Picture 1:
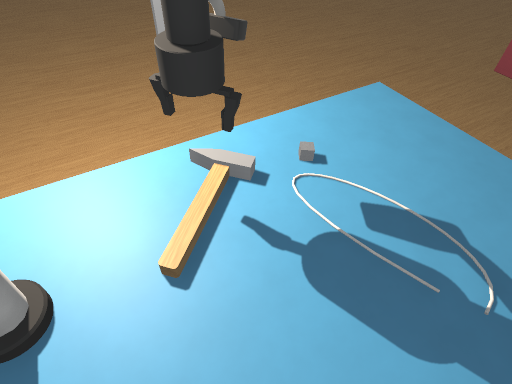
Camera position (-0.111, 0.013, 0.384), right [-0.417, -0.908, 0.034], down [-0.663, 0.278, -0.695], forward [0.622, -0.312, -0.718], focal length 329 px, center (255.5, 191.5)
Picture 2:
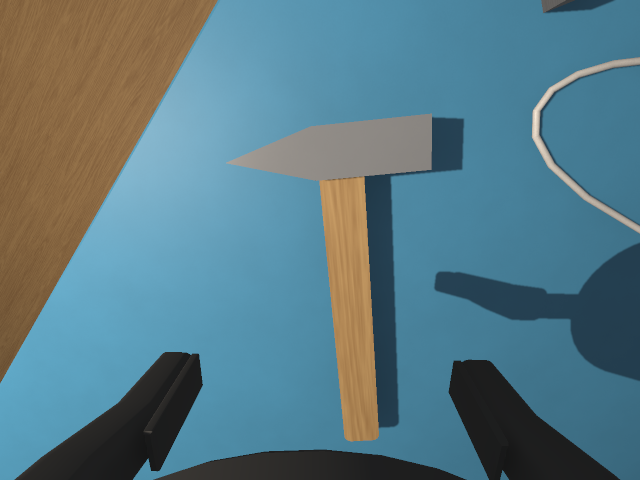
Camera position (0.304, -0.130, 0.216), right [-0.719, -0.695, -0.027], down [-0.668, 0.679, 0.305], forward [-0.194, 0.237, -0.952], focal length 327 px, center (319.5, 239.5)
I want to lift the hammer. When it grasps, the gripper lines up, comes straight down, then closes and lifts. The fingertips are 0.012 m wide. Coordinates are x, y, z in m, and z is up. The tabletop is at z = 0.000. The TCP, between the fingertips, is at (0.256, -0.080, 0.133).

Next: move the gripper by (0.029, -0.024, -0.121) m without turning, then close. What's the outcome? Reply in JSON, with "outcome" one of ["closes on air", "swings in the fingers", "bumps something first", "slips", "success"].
{"outcome": "success"}

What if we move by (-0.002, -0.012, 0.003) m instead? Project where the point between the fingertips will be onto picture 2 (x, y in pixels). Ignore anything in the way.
(357, 359)

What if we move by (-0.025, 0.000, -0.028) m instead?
(370, 361)

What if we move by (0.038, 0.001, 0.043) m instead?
(145, 422)

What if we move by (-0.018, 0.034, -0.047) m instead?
(302, 367)

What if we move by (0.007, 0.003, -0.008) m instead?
(303, 347)

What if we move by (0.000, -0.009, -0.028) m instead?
(343, 306)

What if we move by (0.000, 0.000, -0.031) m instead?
(325, 318)
